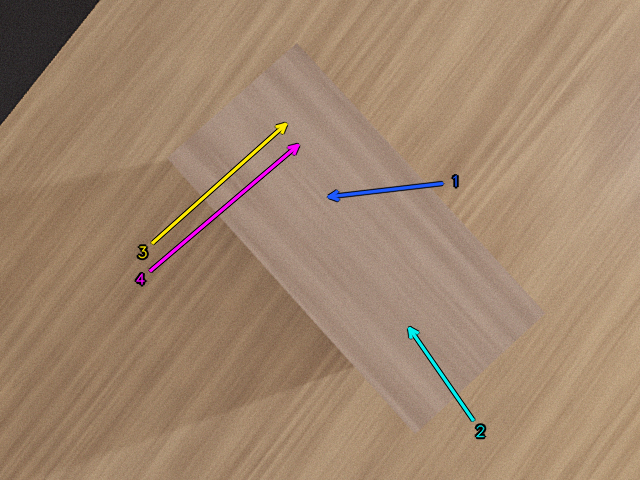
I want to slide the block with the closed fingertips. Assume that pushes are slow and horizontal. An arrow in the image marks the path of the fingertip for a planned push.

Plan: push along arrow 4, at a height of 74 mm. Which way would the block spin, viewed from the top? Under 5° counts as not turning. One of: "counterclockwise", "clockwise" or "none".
clockwise
